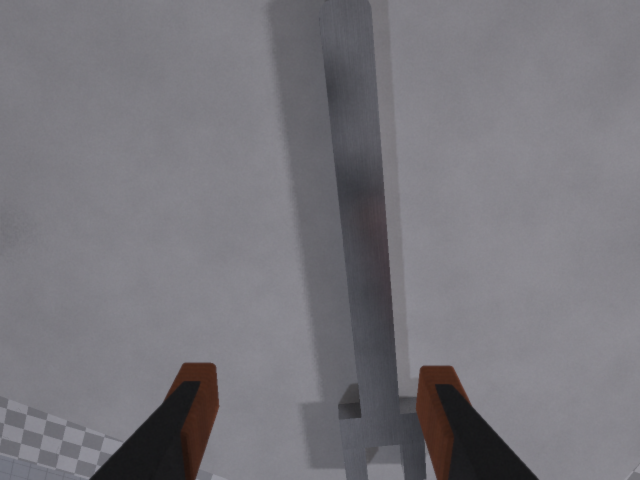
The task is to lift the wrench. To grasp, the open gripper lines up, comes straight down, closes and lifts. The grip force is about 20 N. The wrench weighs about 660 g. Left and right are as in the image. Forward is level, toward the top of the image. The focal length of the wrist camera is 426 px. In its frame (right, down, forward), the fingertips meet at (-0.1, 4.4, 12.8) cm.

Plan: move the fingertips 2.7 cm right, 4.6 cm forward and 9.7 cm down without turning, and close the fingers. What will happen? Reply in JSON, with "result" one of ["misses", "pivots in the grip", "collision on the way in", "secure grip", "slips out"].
{"result": "pivots in the grip"}

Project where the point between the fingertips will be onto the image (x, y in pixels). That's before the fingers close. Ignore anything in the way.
(375, 177)

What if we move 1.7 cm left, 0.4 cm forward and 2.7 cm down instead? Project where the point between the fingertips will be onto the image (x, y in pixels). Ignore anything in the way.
(270, 330)

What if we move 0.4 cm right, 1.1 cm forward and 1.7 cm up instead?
(334, 393)
